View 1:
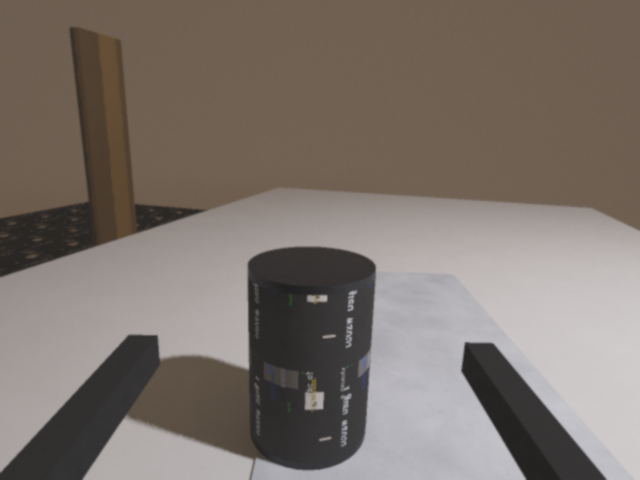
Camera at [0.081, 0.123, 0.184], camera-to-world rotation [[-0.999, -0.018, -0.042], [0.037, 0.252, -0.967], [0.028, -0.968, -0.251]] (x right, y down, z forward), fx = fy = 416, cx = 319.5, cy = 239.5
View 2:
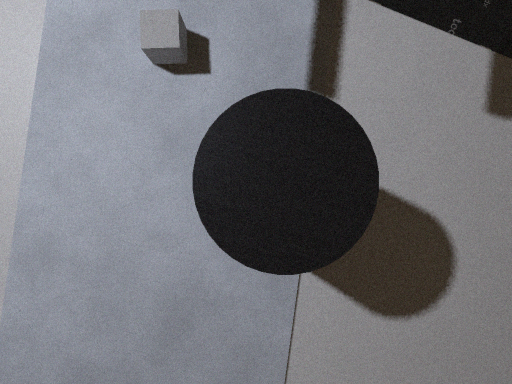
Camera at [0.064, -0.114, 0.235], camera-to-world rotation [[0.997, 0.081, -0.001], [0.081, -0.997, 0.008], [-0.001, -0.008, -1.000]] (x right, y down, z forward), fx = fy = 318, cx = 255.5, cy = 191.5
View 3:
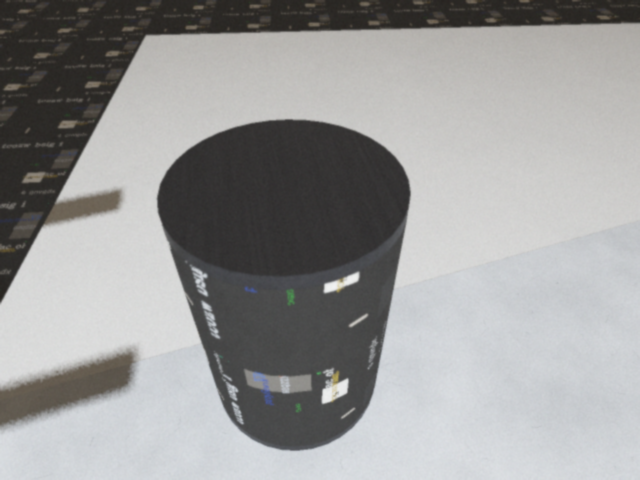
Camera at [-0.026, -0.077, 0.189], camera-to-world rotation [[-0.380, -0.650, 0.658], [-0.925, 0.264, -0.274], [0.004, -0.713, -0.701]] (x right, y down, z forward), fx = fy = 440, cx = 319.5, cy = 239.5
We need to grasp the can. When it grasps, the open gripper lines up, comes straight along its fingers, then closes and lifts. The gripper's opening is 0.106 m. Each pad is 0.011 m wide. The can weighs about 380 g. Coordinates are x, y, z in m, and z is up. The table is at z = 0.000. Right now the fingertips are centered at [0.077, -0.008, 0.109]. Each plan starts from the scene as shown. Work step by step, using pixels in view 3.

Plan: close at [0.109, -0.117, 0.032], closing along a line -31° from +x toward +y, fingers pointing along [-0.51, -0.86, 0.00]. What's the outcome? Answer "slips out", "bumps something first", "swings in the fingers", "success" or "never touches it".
Open fingertips: [261, 368] and [307, 199]
Their height above the table: 0.032 m
Way in: a finger hits the can at [206, 354].
Answer: bumps something first

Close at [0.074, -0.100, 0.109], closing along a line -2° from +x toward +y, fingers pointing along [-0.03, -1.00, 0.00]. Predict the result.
Open fingertips: [224, 109] and [328, 338]
Their height above the table: 0.109 m
Way in: clear.
The fingers overlap it by 0.030 m from their tips.
Width at the pads: 0.072 m
Once gripped, the pads press on it about 15° from head-on.
Weight: about 380 g
Center of mass: [292, 297]
The pads can hold that.
Answer: It's held firmly, and lifts cleanly.
